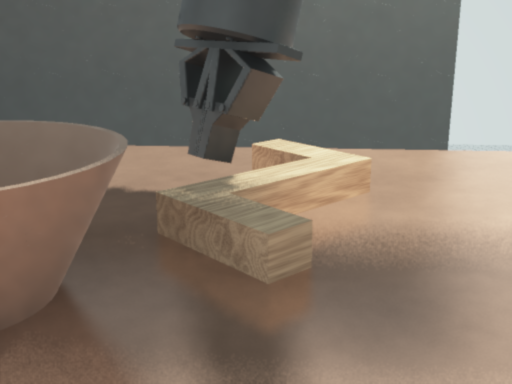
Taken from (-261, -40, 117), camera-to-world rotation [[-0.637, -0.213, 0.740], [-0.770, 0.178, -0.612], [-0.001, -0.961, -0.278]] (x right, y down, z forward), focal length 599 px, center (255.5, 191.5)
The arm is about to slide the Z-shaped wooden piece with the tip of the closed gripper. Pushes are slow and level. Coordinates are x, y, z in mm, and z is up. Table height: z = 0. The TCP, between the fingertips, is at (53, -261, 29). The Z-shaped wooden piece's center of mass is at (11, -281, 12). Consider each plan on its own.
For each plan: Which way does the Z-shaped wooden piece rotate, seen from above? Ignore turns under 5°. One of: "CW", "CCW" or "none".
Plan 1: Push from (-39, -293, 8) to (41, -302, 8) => CCW
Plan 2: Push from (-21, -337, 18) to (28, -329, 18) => CCW
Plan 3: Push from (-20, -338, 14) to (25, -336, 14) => CCW
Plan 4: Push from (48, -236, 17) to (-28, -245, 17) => CCW
